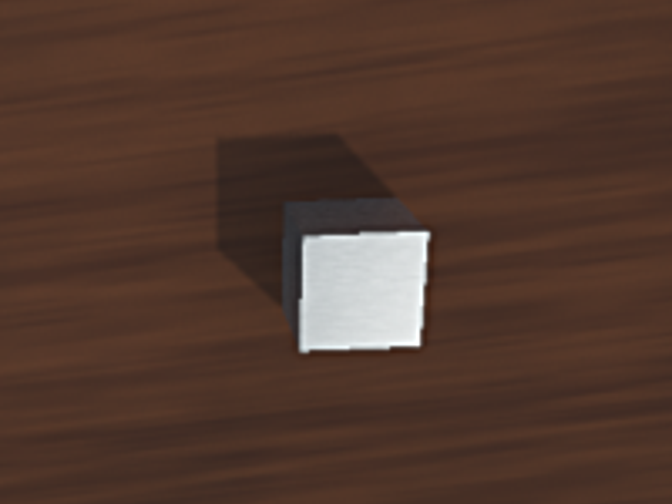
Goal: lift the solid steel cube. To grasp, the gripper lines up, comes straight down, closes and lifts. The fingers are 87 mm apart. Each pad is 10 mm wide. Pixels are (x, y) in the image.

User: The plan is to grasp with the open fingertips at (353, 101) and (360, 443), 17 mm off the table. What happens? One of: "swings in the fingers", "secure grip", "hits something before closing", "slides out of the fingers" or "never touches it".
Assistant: secure grip
